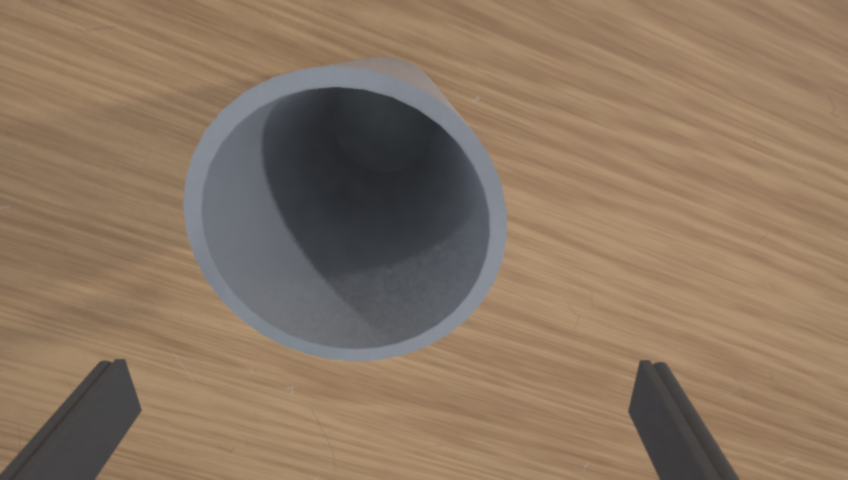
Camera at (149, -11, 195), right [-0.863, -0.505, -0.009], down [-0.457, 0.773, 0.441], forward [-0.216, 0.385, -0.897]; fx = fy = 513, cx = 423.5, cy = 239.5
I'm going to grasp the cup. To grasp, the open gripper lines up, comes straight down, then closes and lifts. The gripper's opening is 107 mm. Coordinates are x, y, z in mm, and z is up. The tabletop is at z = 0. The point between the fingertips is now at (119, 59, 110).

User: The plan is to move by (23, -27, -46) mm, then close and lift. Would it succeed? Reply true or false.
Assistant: true
